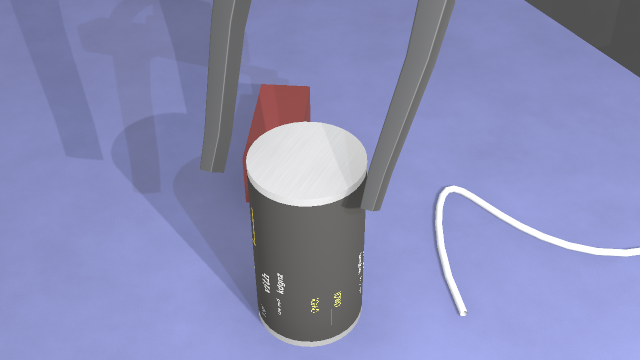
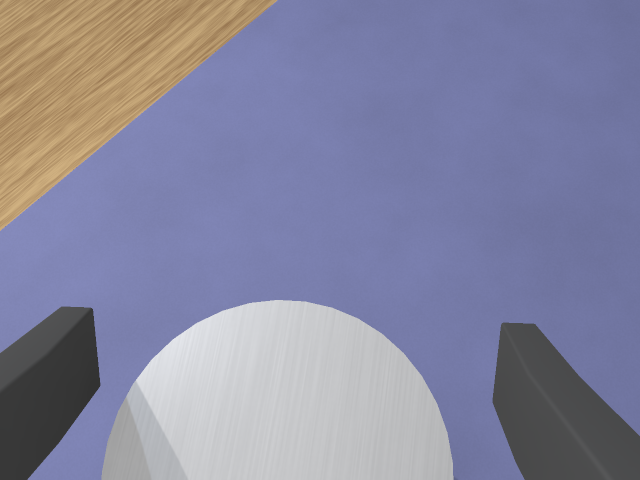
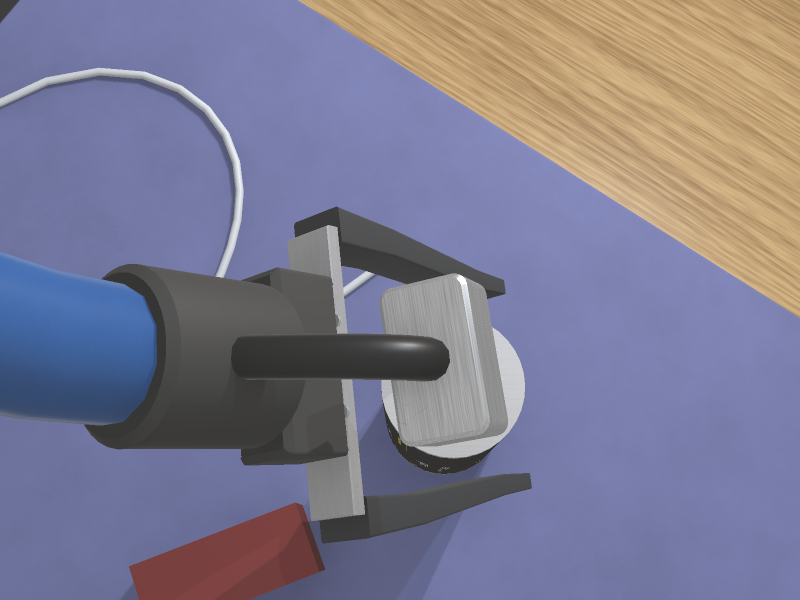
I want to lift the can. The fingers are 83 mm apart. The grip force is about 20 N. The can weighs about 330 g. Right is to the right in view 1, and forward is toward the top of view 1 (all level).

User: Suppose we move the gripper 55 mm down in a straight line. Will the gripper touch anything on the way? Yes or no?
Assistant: No
